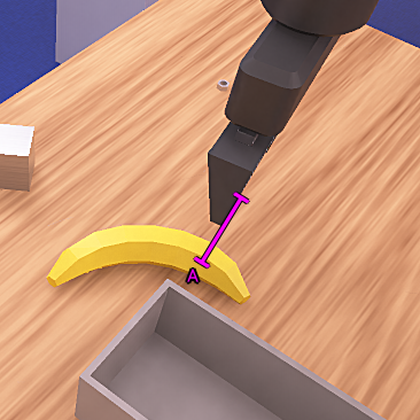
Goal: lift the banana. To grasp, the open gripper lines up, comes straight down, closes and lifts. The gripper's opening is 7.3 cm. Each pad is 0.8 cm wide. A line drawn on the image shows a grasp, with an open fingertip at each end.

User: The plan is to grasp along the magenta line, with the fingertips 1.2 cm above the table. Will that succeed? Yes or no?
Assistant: No
